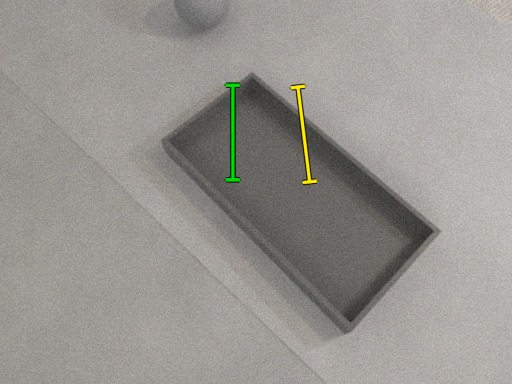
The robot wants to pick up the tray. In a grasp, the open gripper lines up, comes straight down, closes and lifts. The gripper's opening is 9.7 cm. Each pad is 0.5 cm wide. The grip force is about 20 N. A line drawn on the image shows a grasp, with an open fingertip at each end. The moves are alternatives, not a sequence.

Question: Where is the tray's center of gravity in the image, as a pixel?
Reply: (292, 191)

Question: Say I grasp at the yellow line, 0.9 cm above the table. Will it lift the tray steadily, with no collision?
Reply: No

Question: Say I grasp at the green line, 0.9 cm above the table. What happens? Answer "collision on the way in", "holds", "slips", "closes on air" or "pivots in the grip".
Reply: pivots in the grip
